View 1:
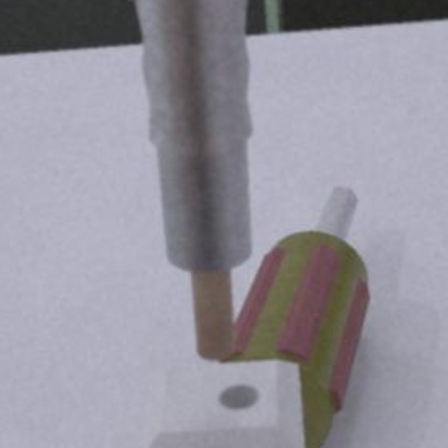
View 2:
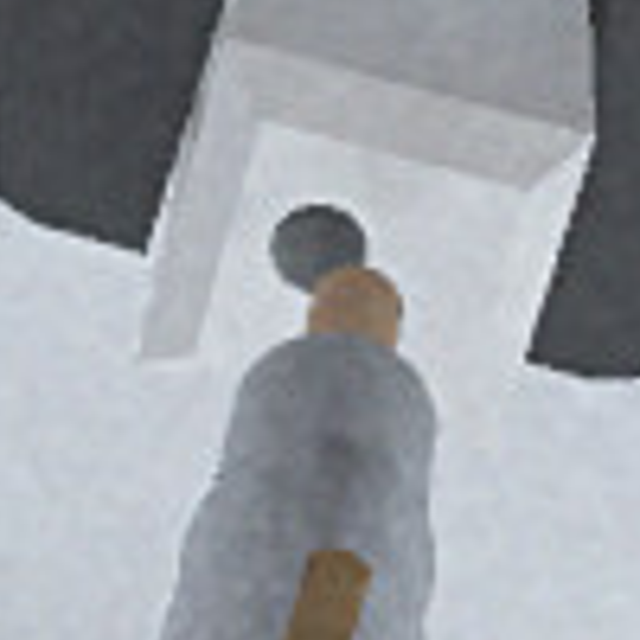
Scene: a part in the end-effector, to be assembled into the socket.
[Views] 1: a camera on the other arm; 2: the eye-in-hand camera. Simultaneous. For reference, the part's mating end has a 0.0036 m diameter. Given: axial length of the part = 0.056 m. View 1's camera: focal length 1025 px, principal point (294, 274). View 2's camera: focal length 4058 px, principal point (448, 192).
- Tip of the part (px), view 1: (216, 350)
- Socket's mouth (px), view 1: (239, 396)
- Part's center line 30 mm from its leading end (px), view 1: (193, 22)
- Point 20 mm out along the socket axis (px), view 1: (218, 205)
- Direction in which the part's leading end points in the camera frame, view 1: [0.02, 0.88, 0.48]
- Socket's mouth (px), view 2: (319, 250)
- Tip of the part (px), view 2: (356, 306)
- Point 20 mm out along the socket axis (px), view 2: (293, 485)
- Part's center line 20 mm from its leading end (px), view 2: (309, 558)
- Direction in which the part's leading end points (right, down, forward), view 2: [0.06, -0.40, 0.92]
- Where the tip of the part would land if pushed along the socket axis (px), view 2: (362, 243)
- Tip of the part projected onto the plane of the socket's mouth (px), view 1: (222, 402)
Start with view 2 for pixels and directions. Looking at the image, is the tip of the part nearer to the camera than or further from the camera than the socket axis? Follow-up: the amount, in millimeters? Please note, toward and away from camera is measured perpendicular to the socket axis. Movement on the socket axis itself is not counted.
0 mm
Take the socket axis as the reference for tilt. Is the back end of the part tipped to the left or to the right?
left
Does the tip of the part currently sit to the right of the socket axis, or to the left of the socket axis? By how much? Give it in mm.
Right, 2 mm
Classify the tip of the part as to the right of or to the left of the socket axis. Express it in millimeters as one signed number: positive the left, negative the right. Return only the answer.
-2
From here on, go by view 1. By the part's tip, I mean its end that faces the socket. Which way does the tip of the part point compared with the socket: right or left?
Left
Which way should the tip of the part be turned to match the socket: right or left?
Right
